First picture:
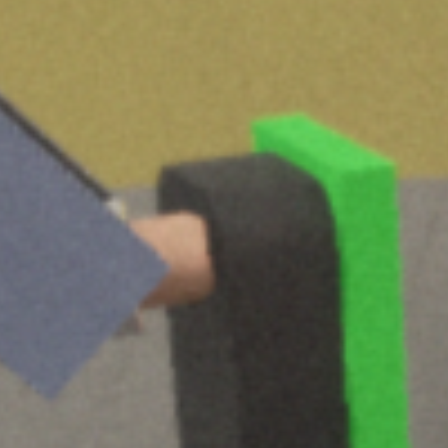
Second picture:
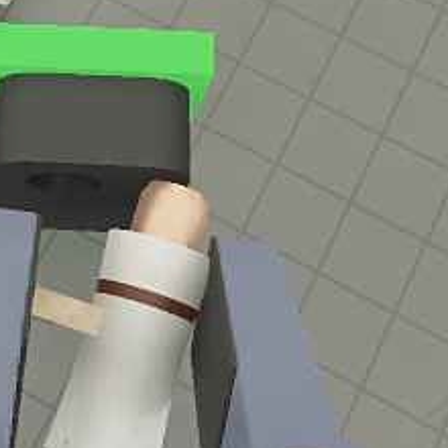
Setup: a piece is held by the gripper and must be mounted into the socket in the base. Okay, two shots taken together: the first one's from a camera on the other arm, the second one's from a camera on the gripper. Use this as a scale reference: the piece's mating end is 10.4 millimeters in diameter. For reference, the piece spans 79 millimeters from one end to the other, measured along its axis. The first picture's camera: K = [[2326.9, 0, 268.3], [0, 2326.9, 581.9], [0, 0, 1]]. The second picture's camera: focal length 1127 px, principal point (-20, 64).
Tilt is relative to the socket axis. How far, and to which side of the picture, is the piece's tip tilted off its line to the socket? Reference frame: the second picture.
16° to the right

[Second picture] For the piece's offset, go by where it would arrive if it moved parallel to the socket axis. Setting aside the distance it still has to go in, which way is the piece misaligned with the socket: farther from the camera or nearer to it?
Nearer

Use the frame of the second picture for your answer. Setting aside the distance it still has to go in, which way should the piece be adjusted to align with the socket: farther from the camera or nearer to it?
Farther

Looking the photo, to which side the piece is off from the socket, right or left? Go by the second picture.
Right

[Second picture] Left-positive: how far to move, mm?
17 mm

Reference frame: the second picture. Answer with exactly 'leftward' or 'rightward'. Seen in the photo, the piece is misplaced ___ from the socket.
rightward

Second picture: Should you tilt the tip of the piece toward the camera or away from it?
away

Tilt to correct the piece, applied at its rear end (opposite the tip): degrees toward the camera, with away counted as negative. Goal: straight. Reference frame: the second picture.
4°

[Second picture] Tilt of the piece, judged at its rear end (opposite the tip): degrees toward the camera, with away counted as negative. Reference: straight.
-4°
